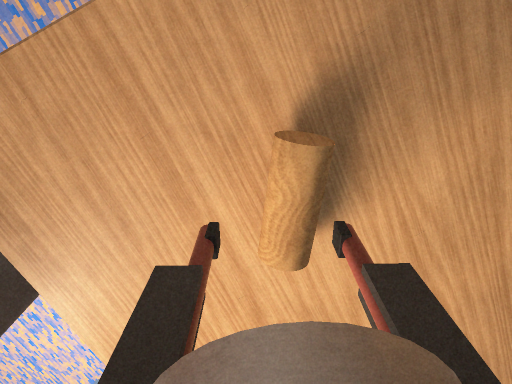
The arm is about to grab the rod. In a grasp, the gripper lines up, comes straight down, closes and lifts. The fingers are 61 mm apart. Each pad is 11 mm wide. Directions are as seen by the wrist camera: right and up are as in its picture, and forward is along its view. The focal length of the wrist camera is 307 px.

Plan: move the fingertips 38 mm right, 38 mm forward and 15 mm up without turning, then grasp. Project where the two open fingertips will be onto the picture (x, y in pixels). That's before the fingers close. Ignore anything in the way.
(284, 202) and (376, 201)

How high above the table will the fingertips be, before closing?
18 mm

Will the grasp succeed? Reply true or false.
false

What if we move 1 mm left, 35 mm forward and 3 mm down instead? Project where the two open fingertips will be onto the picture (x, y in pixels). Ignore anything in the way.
(225, 230) and (318, 229)

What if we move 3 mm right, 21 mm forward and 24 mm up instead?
(228, 189) and (328, 187)

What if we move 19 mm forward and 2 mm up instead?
(223, 225) and (324, 224)

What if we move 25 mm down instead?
(220, 279) and (332, 278)
